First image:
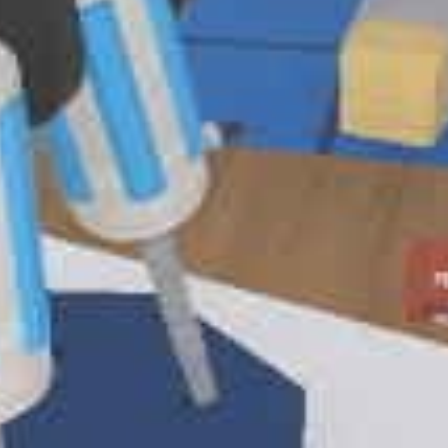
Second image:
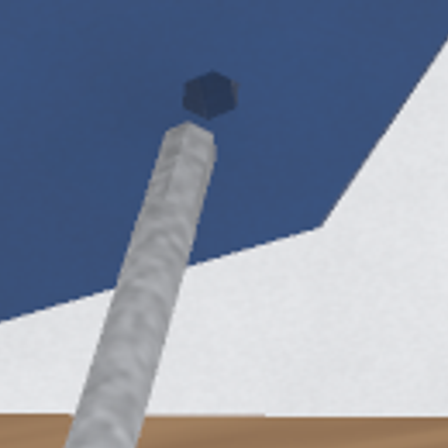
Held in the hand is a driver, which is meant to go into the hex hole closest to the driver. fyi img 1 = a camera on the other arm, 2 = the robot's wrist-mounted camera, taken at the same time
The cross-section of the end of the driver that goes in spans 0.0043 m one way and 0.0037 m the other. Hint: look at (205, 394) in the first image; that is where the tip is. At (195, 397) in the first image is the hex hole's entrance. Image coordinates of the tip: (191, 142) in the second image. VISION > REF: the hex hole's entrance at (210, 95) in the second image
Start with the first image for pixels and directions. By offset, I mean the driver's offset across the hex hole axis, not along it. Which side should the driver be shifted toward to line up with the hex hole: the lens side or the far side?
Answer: the far side
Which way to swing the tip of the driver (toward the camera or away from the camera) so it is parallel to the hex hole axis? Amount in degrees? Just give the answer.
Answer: toward, 15 degrees
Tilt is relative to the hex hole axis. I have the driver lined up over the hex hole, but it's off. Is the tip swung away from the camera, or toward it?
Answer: Away from the camera.
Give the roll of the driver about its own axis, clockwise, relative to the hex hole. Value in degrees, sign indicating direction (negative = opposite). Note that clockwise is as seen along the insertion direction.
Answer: -9
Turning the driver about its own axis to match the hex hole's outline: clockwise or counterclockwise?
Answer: clockwise
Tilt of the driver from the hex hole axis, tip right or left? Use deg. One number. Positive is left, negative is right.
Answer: -10
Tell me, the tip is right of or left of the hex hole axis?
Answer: right
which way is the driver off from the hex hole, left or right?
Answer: right
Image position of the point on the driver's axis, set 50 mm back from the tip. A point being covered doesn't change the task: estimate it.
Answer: (131, 164)
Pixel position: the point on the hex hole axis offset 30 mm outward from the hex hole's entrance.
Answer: (189, 234)
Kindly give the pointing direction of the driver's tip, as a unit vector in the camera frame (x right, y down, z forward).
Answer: [0.19, 0.60, 0.78]
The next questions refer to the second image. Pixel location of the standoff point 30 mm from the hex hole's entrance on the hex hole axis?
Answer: (271, 387)
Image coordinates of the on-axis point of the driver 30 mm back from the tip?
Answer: (108, 420)
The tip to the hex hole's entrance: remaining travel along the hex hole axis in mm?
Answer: 2.6 mm
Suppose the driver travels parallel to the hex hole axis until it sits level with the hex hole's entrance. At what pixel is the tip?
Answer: (187, 120)
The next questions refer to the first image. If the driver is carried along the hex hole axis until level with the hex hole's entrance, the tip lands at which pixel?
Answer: (205, 408)
